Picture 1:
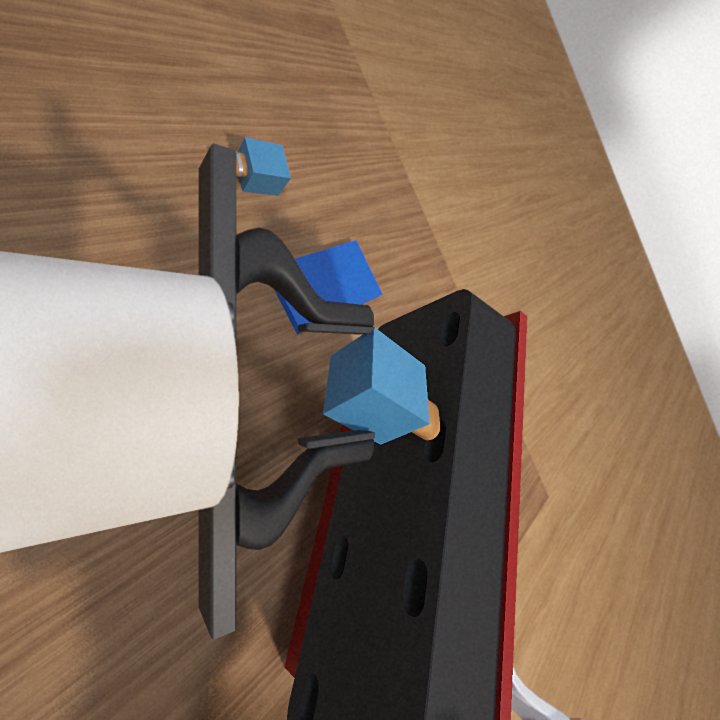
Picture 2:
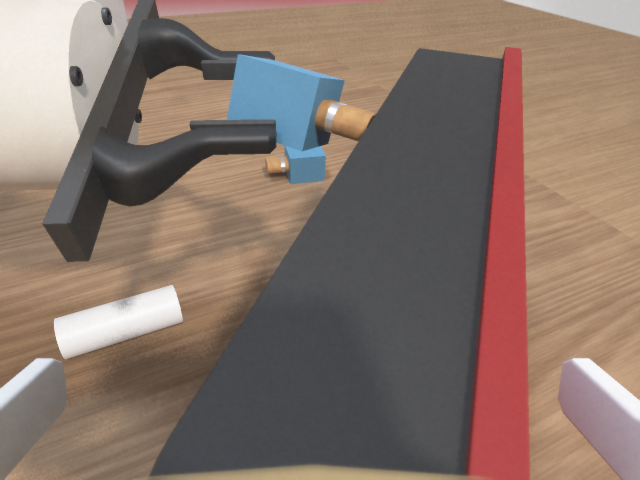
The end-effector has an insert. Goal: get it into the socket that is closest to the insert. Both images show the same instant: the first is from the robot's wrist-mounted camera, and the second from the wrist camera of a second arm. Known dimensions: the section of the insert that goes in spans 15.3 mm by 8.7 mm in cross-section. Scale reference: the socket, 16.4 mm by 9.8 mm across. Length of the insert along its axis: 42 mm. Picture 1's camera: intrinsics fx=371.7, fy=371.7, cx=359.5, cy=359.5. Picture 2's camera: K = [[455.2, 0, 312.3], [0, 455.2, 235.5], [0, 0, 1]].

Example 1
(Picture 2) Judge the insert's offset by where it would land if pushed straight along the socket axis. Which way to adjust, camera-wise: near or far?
Near.
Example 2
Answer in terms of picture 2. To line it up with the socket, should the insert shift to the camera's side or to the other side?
the camera's side
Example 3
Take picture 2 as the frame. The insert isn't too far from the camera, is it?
Yes, it is.
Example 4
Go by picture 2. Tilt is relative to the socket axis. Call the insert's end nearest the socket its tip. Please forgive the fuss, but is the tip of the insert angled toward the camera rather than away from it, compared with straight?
Yes
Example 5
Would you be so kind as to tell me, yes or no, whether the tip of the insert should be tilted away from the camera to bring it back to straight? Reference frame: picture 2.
Yes
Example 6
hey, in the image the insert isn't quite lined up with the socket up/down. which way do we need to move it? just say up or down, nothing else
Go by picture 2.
down
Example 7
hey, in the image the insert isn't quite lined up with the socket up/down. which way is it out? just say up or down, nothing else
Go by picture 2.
up
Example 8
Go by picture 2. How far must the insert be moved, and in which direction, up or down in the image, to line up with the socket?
2.3 mm down
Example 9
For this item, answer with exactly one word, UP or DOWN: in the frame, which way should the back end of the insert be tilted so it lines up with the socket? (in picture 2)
DOWN
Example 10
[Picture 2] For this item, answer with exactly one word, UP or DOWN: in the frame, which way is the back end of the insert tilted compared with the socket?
UP
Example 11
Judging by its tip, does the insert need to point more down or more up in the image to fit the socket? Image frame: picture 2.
up
